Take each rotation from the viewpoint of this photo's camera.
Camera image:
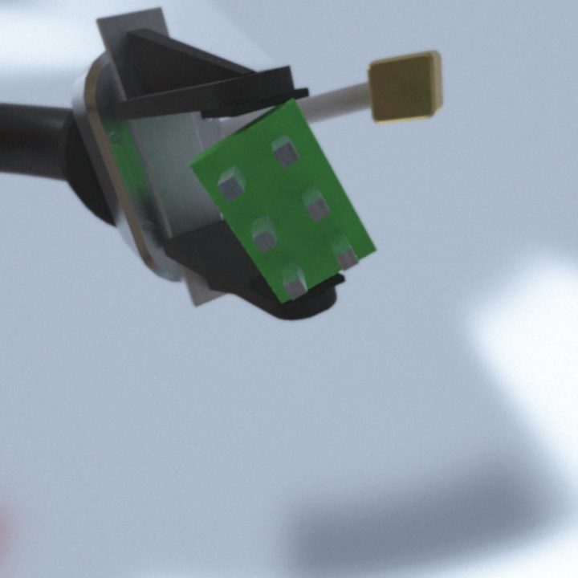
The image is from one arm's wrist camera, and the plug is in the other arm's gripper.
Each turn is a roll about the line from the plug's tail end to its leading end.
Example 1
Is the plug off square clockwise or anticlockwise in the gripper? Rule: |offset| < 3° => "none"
Anticlockwise
